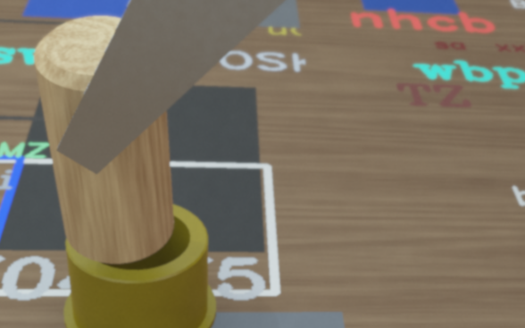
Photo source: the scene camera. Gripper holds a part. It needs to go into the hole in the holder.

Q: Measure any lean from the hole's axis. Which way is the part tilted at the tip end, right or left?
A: Right

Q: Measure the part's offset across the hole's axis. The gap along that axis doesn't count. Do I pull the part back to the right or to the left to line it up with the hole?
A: right

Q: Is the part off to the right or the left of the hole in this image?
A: The left

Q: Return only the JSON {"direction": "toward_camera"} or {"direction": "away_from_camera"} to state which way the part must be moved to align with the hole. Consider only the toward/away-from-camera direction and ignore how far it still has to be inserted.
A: {"direction": "away_from_camera"}

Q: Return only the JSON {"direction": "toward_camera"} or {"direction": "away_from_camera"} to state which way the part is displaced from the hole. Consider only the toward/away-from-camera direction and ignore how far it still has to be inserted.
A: {"direction": "toward_camera"}

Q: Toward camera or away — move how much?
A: 6.1 mm away from the camera.

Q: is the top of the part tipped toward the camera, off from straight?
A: yes
